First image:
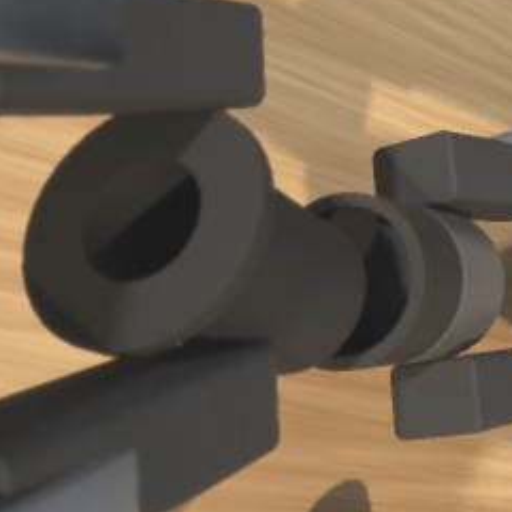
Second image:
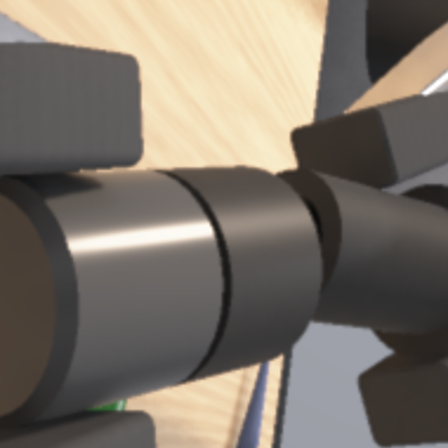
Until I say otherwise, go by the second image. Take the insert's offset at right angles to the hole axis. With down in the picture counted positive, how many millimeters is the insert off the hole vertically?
-1.9 mm
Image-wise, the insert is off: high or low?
High
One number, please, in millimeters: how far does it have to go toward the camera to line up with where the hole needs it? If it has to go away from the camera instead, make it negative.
+1.6 mm
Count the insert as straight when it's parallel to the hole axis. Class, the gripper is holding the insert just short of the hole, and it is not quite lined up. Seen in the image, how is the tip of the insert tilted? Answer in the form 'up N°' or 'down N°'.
up 13°
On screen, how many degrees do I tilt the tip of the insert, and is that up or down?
13°, down
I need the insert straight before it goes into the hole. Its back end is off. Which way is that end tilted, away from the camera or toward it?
Toward the camera.
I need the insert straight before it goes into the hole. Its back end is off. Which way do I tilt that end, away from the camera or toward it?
Away from the camera.
